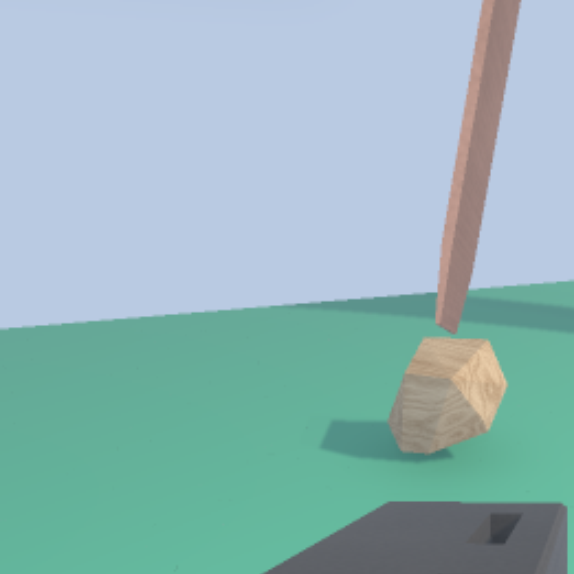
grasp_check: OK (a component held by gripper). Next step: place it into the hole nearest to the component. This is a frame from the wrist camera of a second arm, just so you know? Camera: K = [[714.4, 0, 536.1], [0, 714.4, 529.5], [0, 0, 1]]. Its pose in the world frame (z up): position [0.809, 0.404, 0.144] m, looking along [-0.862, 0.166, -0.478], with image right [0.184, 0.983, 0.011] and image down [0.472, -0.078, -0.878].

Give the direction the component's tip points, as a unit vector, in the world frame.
[0.27, -0.24, -0.93]

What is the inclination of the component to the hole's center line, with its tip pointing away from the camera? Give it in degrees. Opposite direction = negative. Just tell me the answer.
-1

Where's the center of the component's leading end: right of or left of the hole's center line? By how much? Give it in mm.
Left, 5.4 mm

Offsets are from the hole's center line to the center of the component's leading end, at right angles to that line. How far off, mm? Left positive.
5.4 mm

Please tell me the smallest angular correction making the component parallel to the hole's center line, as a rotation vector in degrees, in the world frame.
[12, 0, 3]

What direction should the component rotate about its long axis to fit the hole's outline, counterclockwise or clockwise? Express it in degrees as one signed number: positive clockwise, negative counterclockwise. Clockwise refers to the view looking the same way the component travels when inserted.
2

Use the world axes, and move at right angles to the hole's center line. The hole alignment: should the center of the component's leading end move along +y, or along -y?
+y

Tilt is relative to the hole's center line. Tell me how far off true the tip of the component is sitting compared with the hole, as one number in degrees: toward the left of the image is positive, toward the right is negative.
12°

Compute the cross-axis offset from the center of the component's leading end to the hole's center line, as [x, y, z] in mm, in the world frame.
[1.8, 5.2, 0.3]
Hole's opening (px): (496, 527)
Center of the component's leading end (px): (446, 329)
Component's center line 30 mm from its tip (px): (494, 51)
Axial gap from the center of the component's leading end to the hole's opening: 23.4 mm
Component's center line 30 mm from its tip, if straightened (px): (436, 40)
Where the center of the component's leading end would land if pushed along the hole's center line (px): (452, 526)
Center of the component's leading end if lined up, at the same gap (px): (492, 328)
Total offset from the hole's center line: 5.5 mm
